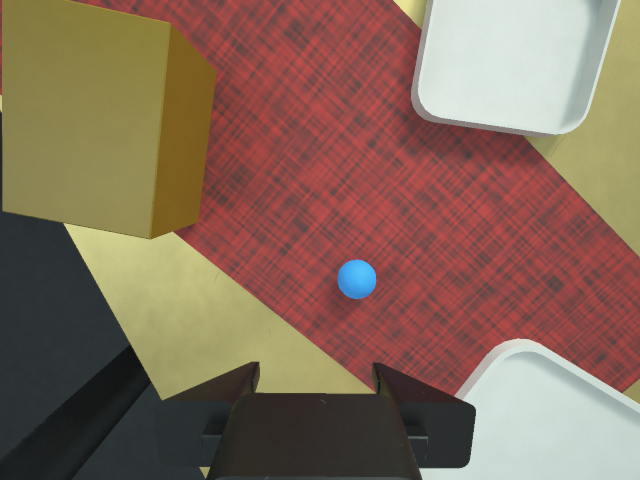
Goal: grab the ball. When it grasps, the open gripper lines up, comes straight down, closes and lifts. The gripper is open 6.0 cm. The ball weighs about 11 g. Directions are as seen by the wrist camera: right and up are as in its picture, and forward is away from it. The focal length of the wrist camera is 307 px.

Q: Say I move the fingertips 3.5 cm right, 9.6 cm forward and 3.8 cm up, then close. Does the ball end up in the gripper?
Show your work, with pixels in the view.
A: Open fingertips: [323, 276] and [394, 277]
Their height above the table: 1.8 cm
Way in: clear.
The fingers overlap it by 1.5 cm from their tips.
Width at the pads: 3.2 cm
Once gripped, the pads press on it about 10° from head-on.
Weight: about 11 g
Center of mass: [356, 279], 0.2 cm horizontally from the middle of where it's gripped
The pads can hold that.
Answer: Yes.
